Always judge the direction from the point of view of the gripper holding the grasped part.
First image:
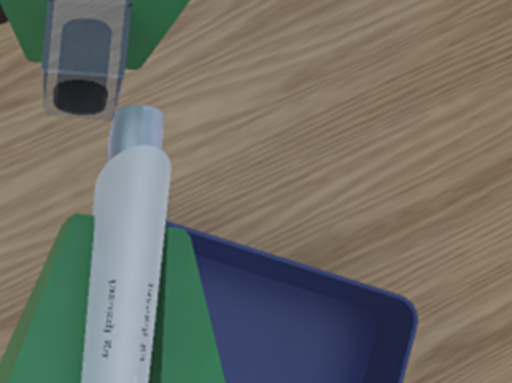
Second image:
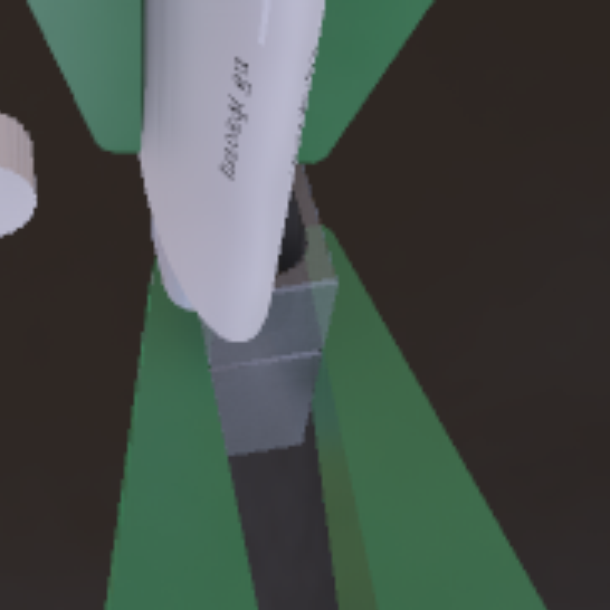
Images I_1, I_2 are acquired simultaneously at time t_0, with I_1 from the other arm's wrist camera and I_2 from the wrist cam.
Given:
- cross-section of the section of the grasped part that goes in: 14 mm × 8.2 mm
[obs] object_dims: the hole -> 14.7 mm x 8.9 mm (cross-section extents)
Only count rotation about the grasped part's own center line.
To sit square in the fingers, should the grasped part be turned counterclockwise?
no
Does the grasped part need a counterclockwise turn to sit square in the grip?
no
